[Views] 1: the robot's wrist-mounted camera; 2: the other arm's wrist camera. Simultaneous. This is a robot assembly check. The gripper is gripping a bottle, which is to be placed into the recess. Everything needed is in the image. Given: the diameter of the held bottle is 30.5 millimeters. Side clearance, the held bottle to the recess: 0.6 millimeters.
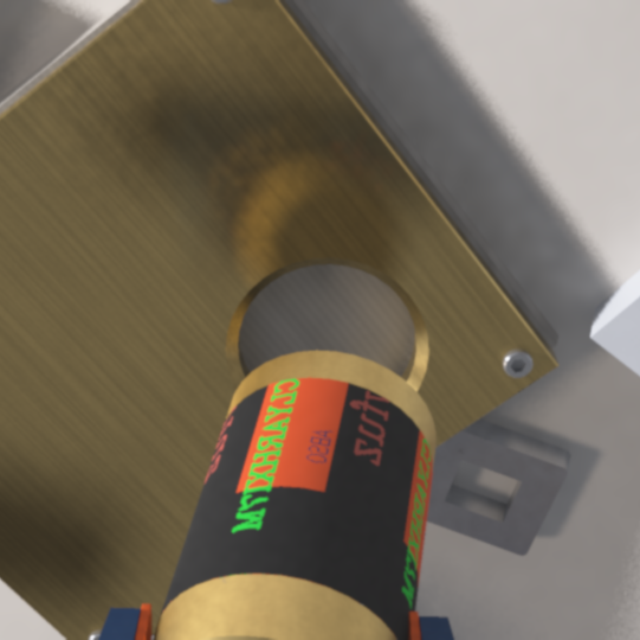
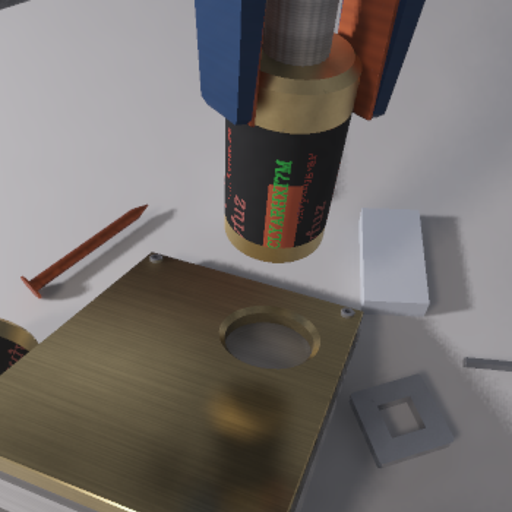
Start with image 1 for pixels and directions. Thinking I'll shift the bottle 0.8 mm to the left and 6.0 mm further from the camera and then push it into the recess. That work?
No. Swing the bottle's tail end 9 deg to the right and 13 deg nearer to the camera, pivoting on its leading end. Then make that move, and slide it straight in.
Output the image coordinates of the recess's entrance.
(327, 352)
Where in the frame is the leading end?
(334, 423)
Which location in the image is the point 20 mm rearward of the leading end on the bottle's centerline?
(311, 523)
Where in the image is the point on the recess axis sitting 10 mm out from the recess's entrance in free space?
(327, 378)
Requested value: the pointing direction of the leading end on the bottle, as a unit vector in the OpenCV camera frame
[0.12, -0.60, 0.79]
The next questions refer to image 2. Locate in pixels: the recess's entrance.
(270, 334)
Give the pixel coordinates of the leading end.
(273, 231)
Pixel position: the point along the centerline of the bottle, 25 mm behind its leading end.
(282, 160)
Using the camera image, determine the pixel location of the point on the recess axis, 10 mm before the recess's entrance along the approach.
(273, 311)
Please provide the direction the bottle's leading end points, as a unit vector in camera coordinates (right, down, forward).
[-0.08, 0.55, 0.83]
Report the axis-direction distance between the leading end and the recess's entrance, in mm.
36.2
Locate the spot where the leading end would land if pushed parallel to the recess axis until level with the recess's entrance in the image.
(262, 324)
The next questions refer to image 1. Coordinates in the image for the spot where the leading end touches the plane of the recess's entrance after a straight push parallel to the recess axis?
(332, 321)
